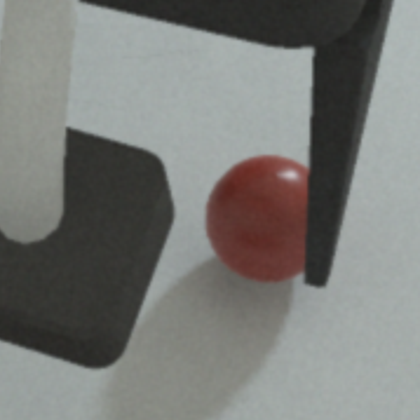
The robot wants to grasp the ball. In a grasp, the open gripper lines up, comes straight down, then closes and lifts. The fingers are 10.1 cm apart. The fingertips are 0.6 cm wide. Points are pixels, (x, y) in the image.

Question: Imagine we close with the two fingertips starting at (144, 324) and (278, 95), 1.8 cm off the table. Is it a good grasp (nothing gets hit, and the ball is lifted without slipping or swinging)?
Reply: No
